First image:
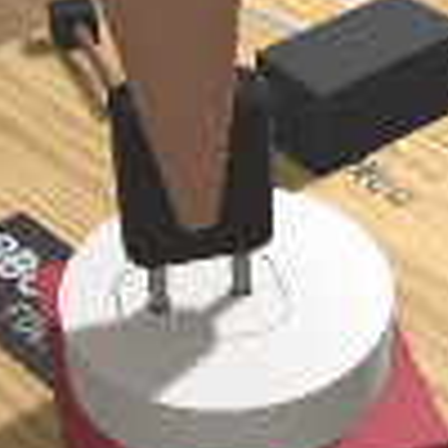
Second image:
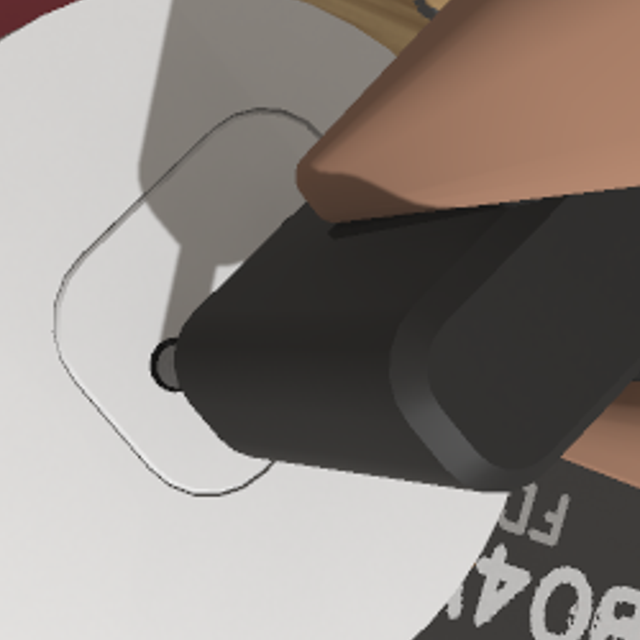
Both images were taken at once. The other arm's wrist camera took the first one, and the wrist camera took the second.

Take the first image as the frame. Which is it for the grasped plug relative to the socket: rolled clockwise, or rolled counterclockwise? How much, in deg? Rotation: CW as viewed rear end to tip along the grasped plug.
0°

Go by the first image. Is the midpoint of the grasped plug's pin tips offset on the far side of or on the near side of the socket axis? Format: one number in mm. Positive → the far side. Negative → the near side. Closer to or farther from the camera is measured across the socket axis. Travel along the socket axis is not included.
0.1
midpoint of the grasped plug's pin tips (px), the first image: (201, 296)
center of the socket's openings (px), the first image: (200, 297)
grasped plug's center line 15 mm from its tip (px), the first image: (198, 245)
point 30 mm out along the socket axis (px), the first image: (194, 192)
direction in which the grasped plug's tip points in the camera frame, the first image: [-0.01, 0.76, 0.65]
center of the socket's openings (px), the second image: (239, 301)
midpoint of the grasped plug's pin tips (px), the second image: (239, 302)
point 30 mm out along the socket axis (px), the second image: (395, 295)
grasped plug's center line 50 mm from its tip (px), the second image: (539, 291)
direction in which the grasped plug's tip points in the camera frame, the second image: [-0.26, -0.01, 0.97]
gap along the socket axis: 0.2 mm
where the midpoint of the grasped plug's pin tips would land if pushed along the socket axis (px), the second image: (238, 302)
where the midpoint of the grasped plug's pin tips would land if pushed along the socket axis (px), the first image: (201, 296)
